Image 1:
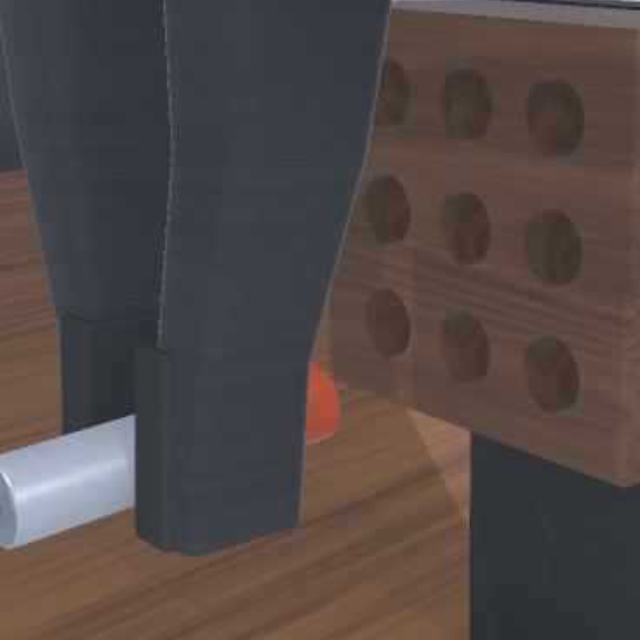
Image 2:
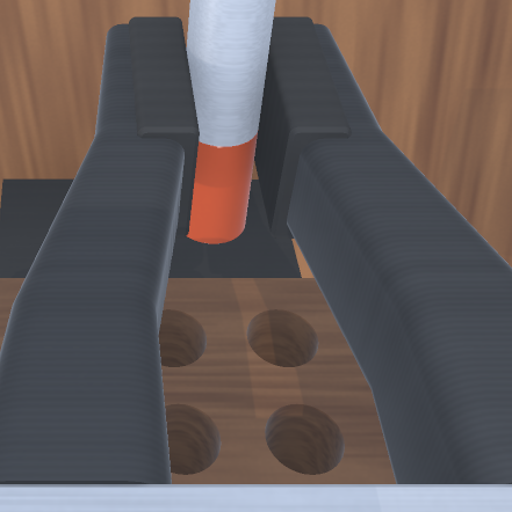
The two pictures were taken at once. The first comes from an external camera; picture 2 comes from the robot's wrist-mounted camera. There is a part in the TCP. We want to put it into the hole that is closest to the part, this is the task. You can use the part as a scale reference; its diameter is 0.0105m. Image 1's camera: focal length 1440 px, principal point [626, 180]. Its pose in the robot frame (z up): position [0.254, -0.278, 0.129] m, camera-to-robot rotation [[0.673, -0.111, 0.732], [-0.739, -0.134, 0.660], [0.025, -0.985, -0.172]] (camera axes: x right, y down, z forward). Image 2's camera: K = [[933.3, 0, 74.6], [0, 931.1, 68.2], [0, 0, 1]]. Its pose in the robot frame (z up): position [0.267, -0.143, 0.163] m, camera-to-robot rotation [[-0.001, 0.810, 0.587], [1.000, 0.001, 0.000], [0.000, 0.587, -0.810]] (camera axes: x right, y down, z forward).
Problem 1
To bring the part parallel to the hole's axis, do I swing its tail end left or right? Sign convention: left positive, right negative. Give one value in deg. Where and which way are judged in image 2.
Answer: 0
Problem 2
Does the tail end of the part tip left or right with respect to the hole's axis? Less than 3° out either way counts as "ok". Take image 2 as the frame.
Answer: ok
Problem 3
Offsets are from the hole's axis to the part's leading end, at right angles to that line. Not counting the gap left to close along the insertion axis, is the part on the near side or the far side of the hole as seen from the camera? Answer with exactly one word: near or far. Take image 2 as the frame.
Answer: far
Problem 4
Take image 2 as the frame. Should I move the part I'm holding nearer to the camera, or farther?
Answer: I should move it nearer.
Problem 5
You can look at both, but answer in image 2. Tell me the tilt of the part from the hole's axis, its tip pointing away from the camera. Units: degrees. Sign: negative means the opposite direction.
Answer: -3
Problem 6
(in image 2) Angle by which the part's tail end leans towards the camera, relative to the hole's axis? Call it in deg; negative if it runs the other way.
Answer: -3
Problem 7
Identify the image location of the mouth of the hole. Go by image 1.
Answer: [463, 347]
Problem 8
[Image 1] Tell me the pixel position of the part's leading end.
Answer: [318, 399]
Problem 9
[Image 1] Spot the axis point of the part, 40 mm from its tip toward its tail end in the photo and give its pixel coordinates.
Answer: [29, 493]
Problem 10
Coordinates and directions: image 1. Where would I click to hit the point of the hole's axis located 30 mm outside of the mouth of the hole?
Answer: [286, 393]
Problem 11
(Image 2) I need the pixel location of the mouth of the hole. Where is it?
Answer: [171, 337]
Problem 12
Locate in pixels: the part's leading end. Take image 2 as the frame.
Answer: [209, 220]
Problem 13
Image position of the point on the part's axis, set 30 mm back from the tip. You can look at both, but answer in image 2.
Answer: [227, 47]
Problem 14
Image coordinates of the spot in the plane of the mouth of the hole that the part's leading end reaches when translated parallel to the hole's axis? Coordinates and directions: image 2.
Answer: [197, 317]
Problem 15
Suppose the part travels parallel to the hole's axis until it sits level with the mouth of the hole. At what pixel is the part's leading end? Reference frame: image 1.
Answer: [443, 366]
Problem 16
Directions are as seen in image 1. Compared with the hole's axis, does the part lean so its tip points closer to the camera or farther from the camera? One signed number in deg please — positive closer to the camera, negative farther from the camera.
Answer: 1
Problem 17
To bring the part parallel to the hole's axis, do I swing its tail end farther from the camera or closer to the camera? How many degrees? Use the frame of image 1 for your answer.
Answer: Closer, 1°
